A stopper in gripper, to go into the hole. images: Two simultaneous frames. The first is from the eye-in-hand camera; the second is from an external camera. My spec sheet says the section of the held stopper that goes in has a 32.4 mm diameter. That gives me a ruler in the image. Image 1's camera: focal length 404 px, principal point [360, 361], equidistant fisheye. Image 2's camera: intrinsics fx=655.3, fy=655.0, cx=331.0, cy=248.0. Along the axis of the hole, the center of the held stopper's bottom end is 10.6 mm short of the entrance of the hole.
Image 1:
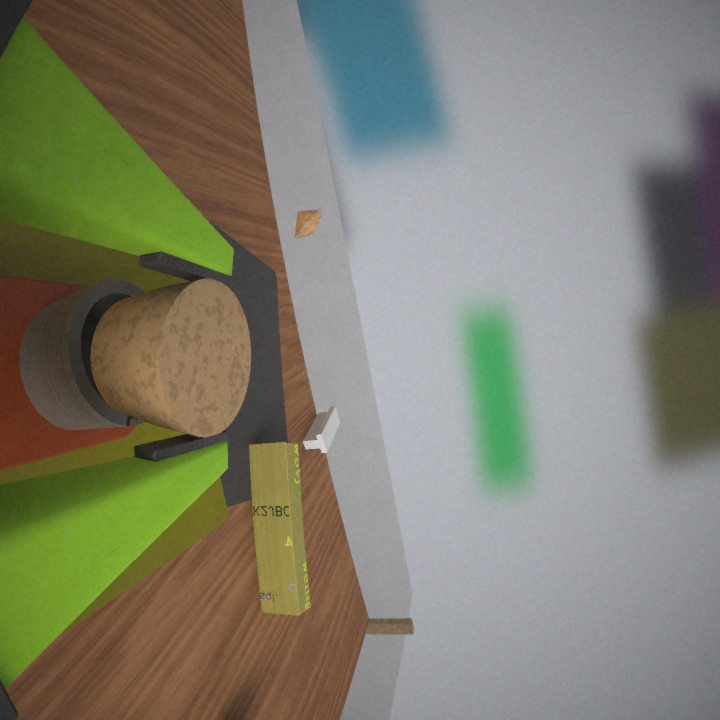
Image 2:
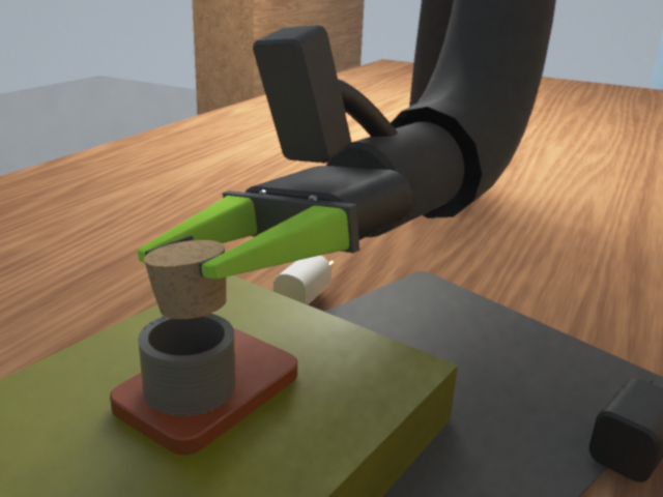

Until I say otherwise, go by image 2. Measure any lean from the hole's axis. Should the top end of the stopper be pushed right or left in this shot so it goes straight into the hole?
Right.
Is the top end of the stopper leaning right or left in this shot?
Left.
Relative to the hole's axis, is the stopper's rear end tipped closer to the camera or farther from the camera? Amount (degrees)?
8° farther
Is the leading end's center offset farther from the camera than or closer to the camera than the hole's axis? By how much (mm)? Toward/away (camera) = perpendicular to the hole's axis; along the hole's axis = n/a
6.9 mm farther
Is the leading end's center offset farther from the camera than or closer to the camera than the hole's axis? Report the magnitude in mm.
6.9 mm farther
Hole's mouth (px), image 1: [126, 351]
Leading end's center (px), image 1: [134, 356]
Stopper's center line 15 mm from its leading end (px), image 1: [178, 357]
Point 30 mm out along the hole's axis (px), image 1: [209, 331]
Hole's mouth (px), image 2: [186, 334]
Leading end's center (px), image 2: [193, 305]
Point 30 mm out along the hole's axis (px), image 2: [183, 273]
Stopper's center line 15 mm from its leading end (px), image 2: [188, 273]
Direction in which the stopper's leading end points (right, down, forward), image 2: [0.09, 0.95, 0.31]
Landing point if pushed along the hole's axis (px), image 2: [194, 326]
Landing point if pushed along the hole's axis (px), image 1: [108, 362]
